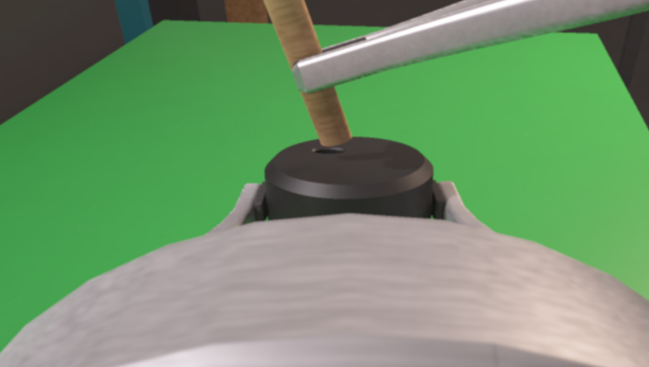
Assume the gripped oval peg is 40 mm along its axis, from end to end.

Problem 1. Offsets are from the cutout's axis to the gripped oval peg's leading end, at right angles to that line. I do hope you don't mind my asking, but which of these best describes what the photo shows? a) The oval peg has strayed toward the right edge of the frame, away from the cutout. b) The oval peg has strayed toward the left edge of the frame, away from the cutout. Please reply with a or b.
a
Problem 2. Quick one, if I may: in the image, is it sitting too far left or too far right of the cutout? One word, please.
right
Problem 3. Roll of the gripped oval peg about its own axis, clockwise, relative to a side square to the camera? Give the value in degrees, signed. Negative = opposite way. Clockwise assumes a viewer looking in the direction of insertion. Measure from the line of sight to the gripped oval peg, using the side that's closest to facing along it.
16
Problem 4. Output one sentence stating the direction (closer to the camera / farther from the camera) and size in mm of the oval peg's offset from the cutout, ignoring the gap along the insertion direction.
The oval peg is 8.5 mm closer to the camera.
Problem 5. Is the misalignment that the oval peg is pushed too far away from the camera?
No
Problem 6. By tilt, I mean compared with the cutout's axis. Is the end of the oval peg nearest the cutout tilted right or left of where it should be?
right
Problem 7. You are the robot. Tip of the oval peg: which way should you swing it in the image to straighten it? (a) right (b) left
b
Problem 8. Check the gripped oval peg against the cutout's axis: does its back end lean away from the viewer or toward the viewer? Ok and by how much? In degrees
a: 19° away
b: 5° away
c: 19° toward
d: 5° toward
c
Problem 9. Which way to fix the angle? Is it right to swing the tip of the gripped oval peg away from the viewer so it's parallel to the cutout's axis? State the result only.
no
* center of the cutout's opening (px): (328, 150)
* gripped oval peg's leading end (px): (336, 139)
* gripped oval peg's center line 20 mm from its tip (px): (310, 69)
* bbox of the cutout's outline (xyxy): [313, 147, 344, 153]
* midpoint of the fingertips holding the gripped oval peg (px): (301, 74)
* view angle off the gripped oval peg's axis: 56°
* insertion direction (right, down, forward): [0.01, 0.92, 0.38]
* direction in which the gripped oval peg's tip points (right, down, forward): [0.28, 0.72, 0.64]
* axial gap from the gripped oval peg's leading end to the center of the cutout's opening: 5.4 mm
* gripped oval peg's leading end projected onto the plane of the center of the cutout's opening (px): (336, 160)
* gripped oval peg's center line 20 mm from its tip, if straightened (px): (334, 56)
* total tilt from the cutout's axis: 25°
